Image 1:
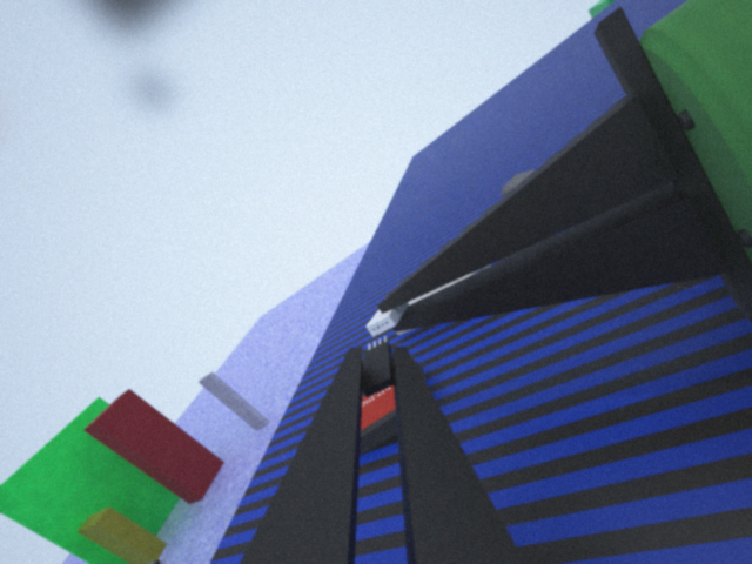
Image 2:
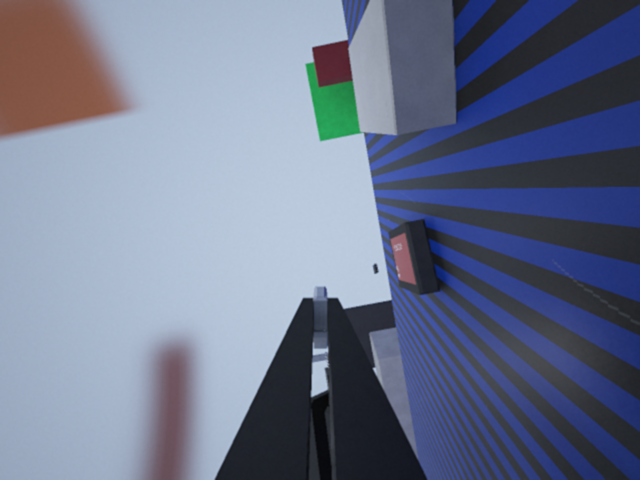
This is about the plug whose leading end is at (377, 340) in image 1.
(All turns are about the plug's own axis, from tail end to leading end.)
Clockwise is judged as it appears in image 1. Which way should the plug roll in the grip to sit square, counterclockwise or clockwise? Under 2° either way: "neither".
clockwise
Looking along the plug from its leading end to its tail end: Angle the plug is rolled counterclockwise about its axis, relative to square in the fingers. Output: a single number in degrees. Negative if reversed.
-28
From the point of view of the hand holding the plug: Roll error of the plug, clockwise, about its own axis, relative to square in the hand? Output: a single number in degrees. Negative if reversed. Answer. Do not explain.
-28
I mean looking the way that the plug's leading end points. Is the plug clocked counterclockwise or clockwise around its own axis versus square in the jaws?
counterclockwise
